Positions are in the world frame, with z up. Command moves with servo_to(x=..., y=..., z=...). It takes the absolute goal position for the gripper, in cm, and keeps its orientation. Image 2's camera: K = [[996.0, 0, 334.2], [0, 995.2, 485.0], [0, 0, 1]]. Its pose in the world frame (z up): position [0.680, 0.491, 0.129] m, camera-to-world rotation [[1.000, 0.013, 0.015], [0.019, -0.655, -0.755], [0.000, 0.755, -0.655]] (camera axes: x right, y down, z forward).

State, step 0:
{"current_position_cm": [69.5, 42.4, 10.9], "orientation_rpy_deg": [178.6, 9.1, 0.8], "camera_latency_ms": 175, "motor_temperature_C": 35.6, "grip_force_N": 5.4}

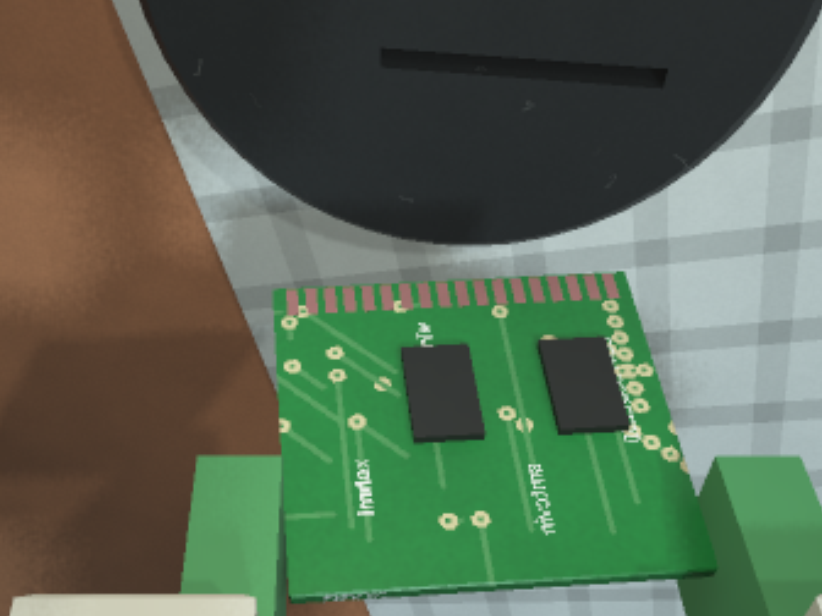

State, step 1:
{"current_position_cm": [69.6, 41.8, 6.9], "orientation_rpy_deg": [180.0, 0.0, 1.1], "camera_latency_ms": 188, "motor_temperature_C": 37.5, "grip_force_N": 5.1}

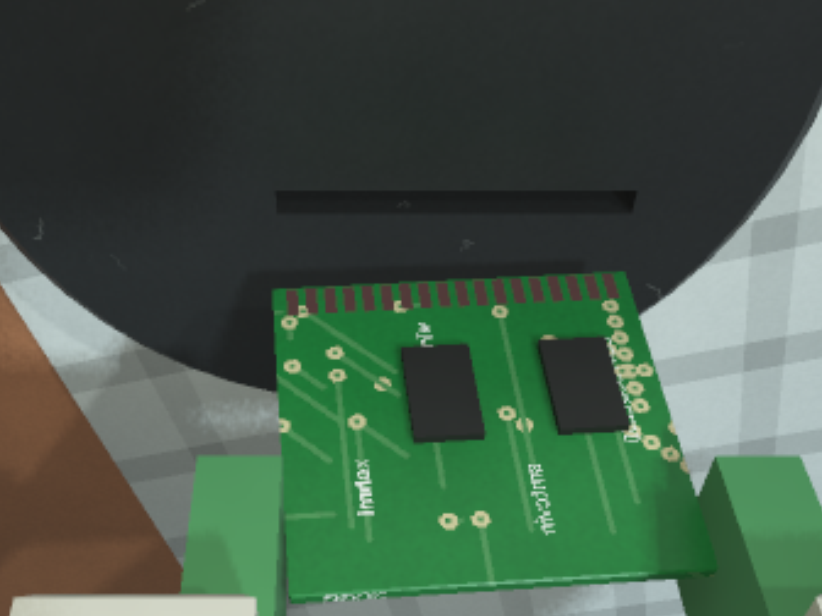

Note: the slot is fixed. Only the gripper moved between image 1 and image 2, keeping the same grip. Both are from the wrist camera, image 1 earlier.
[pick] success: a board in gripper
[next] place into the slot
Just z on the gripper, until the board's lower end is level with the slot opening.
servo_to(x=69.6, y=41.8, z=6.1)
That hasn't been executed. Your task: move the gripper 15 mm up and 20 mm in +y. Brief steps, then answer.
Now at [69.6, 41.8, 6.9]
Move by [0.0, 2.0, 1.5]
x: 69.6 + 0.0 = 69.6
y: 41.8 + 2.0 = 43.8
z: 6.9 + 1.5 = 8.4
Final answer: servo_to(x=69.6, y=43.8, z=8.4)
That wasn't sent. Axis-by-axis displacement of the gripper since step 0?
[0.1, -0.6, -4.0]
